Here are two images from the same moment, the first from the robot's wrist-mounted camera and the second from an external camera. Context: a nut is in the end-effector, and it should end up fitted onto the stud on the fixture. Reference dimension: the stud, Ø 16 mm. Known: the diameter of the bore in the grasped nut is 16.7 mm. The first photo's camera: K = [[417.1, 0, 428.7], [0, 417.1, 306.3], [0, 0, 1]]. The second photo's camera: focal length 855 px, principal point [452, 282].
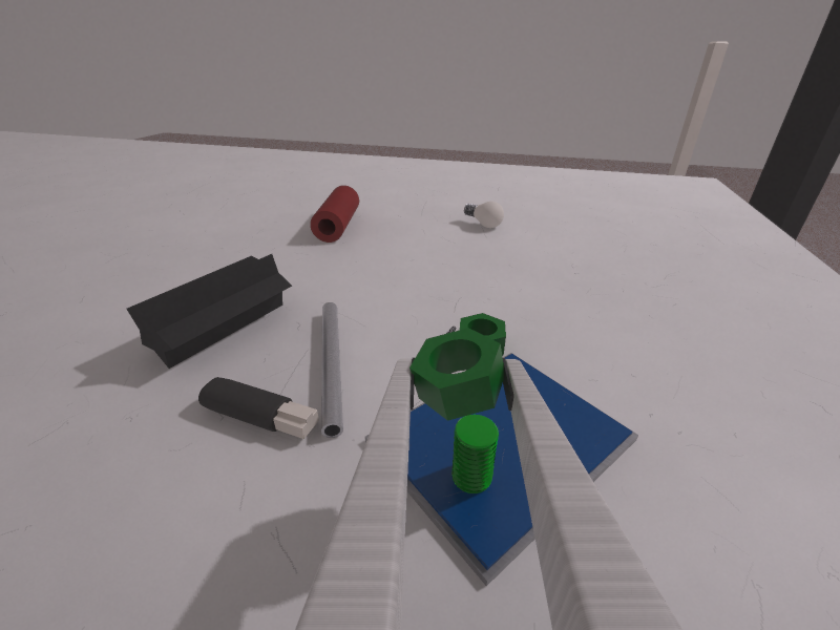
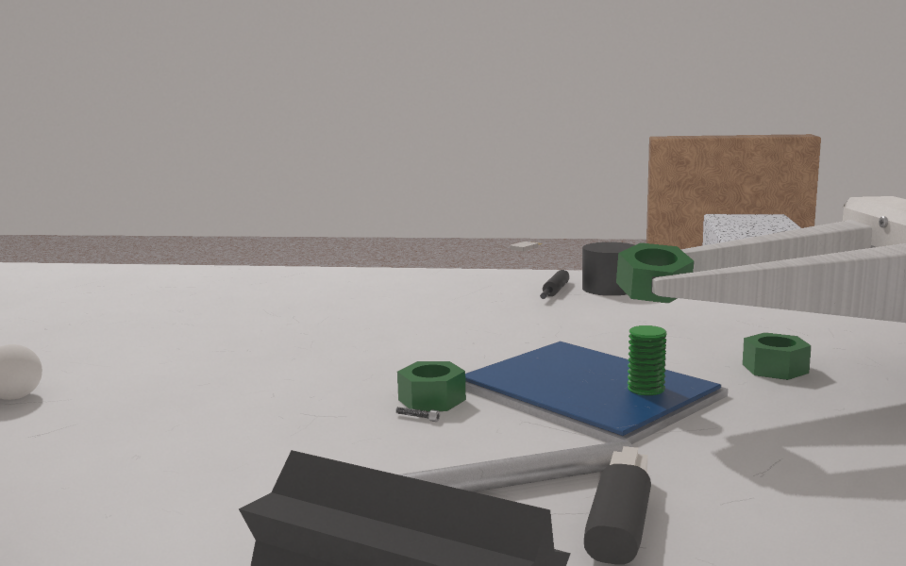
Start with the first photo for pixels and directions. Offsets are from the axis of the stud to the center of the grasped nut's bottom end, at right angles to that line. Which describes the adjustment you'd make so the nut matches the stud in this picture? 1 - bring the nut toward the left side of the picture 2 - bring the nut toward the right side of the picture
2
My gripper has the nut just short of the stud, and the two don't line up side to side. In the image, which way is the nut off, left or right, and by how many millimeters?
Left, 6.1 mm
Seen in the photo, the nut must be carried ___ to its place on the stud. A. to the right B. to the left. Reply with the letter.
A
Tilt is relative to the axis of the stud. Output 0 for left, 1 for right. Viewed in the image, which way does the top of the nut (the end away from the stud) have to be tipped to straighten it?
1
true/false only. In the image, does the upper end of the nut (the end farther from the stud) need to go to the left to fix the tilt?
false
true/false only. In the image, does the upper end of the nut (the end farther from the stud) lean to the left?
true
